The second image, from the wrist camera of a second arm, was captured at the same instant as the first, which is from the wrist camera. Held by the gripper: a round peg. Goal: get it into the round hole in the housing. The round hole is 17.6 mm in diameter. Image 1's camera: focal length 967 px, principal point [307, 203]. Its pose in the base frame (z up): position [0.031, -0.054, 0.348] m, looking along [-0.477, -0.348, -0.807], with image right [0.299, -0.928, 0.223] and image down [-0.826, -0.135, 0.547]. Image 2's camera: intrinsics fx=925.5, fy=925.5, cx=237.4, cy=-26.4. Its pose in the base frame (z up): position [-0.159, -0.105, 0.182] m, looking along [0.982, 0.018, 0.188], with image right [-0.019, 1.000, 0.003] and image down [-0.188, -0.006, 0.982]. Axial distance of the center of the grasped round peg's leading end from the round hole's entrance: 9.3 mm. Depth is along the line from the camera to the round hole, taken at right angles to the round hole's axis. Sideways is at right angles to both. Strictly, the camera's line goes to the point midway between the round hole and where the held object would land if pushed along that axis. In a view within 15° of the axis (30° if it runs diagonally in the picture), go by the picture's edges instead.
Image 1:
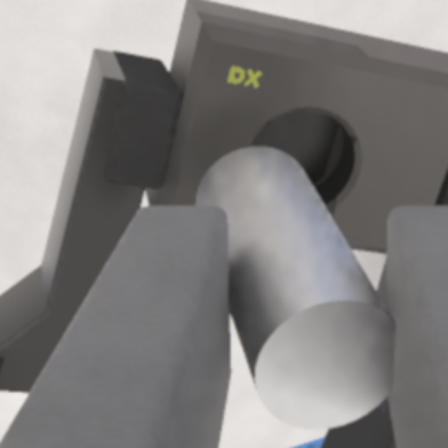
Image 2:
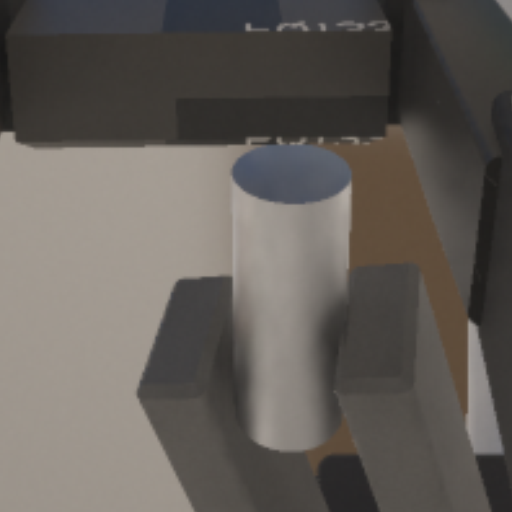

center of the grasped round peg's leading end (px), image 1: [253, 200]
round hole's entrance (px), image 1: [302, 165]
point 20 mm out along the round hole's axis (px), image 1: [338, 225]
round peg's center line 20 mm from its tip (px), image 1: [285, 269]
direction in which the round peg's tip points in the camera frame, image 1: [-0.25, -0.44, 0.86]
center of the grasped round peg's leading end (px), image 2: [291, 171]
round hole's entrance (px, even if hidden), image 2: [225, 103]
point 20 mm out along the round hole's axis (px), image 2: [226, 228]
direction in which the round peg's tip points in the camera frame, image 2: [-0.01, -0.95, -0.31]
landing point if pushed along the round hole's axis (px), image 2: [292, 111]
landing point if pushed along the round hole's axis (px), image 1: [241, 173]
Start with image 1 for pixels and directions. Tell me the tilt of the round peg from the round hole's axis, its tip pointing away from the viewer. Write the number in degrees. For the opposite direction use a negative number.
0
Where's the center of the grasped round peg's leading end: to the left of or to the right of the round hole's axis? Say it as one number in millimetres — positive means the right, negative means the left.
-9
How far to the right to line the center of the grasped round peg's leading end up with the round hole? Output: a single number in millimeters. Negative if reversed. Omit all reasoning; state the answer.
9
